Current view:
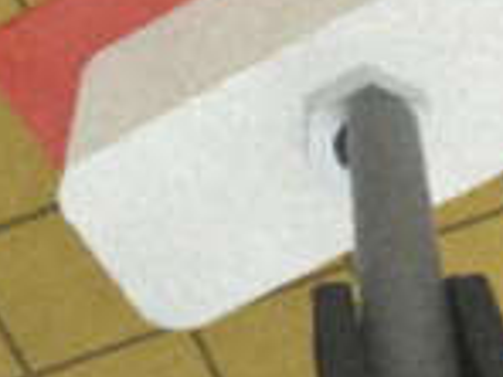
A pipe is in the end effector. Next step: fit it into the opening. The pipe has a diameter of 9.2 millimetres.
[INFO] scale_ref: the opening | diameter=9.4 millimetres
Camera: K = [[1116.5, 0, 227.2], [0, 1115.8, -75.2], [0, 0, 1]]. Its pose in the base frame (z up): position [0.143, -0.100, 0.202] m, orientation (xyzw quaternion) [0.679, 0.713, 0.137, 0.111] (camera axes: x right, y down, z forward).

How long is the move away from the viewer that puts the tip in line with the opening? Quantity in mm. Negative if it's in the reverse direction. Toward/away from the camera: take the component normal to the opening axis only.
3.0
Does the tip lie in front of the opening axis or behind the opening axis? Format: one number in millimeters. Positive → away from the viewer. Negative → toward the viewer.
-3.0
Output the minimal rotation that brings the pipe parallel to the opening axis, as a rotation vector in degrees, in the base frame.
[-4, -10, 0]
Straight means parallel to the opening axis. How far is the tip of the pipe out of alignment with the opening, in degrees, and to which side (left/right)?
7 degrees, right
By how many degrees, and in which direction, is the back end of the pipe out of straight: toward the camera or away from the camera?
8°, away from the camera
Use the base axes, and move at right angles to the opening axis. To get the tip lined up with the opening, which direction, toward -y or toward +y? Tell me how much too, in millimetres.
1.0 mm -y
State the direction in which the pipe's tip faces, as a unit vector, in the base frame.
[-0.17, 0.06, -0.98]
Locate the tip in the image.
(382, 129)
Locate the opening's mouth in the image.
(369, 145)
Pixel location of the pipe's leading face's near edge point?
(374, 101)
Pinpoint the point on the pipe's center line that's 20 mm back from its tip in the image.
(396, 248)
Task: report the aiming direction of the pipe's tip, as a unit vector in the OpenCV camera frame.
[0.05, -0.50, 0.87]
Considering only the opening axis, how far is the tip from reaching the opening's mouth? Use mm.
2.1 mm
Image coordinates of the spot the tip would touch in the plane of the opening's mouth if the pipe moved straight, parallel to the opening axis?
(380, 121)
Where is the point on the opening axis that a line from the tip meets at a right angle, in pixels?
(372, 153)
